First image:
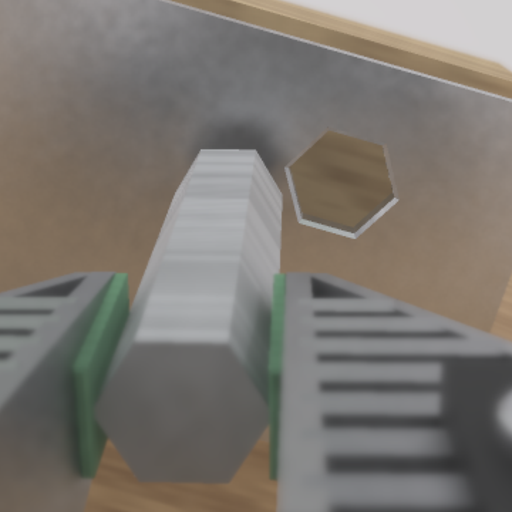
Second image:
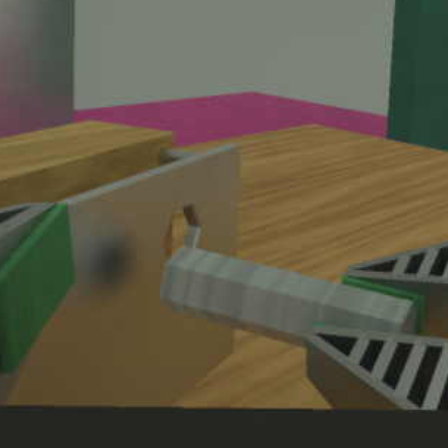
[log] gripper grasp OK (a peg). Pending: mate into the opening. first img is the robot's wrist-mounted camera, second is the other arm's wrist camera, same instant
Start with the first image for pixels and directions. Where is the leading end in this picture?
[228, 194]
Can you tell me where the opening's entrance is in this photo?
[341, 183]
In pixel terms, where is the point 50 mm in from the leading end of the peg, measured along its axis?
[191, 371]
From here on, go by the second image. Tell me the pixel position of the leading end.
[177, 277]
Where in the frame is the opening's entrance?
[182, 236]
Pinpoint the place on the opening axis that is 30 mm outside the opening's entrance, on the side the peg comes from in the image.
[285, 257]
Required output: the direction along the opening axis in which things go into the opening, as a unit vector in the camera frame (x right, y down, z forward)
[-0.92, -0.10, 0.38]
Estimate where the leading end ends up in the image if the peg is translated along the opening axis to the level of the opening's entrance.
[145, 270]
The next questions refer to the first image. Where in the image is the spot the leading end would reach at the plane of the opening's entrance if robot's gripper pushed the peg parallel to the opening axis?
[233, 177]
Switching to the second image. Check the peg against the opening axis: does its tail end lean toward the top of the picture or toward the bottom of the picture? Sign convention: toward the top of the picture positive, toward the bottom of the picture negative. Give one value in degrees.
-1.7
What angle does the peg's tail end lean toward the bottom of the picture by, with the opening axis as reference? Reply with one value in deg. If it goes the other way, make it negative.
1.7
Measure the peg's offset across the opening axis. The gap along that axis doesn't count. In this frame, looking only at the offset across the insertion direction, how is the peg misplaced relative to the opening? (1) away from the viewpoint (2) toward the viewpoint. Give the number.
2
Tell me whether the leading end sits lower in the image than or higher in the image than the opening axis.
Lower
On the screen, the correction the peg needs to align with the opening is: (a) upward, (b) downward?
(a) upward
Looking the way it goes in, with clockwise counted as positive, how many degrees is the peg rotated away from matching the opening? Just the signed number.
-15.3
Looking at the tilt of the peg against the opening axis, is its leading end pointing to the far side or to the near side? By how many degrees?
Near side, 2.6°
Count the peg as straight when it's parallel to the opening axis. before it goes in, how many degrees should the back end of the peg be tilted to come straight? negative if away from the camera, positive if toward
+2.6°
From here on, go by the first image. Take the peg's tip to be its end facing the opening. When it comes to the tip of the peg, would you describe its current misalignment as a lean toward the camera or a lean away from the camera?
Toward
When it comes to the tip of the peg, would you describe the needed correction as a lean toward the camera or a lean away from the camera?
Away
